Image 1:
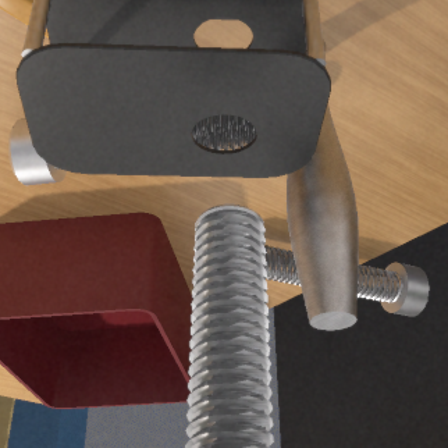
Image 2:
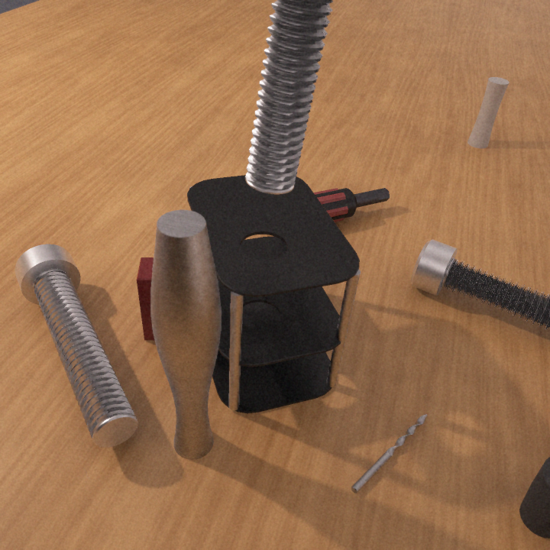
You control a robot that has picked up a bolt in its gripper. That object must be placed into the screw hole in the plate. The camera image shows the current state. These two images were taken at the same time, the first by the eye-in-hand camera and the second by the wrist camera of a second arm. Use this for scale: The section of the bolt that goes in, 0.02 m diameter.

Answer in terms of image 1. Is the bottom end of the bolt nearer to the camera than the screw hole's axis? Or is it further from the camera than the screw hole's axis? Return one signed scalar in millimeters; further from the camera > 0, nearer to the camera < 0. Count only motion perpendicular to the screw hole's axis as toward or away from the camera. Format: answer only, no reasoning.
-0.1
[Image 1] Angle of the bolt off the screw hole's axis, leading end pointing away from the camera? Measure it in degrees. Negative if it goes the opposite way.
7
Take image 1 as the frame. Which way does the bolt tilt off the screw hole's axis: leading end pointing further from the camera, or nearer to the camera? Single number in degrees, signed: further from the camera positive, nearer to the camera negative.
7
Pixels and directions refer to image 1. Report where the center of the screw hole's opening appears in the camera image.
(224, 135)
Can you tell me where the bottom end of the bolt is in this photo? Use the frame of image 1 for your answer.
(229, 223)
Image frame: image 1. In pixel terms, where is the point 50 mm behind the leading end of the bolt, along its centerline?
(229, 396)
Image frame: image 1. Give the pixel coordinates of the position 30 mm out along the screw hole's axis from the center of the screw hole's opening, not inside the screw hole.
(225, 220)
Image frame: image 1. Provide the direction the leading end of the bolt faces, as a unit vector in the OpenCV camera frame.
[0.00, -0.71, 0.71]
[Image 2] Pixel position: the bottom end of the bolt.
(269, 183)
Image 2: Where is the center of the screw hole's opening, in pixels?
(263, 245)
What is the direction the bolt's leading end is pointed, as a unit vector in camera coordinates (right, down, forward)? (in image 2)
[-0.17, 0.79, 0.59]
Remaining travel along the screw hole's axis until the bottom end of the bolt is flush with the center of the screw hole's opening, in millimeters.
31.2 mm
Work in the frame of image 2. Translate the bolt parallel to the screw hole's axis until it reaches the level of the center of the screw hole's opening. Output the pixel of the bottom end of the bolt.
(265, 247)
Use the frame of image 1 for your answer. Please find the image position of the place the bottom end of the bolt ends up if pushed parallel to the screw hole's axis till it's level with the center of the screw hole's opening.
(228, 134)
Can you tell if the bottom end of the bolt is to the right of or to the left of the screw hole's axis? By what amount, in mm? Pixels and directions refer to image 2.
right, 0.6 mm
